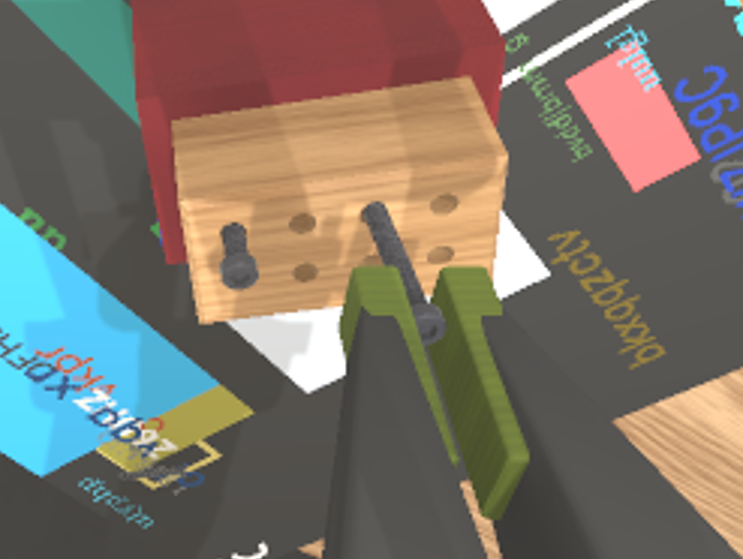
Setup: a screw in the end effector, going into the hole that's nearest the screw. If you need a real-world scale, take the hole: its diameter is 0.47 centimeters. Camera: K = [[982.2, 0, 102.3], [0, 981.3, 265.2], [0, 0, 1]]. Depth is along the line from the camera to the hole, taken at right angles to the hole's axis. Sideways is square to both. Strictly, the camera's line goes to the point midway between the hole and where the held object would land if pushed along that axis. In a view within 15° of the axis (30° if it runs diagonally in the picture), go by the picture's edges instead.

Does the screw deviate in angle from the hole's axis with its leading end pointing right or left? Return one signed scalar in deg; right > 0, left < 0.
-3
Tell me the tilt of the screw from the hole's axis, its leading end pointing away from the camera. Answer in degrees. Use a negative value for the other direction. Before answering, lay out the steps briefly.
Leading end at [374, 210]
30 mm back along its center line: [425, 330]
If it were straight, that would be at [415, 342]
The difference has a component of 9.1 px toward the camera
At about 4.45 px/mm, that's 9.1 / 4.45 = 2.0 mm
Its back end leans asin(2.0 / 30) = 4° that way, so its leading end points away from the camera
Answer: 4
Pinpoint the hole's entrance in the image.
[372, 214]
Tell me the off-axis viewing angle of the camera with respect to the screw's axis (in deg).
39°
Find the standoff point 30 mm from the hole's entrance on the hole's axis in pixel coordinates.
[413, 346]
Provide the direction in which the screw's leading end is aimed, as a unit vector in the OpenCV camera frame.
[-0.03, -0.62, 0.78]
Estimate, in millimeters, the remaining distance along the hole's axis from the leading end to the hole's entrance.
0.3 mm
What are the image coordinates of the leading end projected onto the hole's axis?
[373, 215]
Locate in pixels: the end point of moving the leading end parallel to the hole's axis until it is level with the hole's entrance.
[374, 209]
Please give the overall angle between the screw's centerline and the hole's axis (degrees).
5°
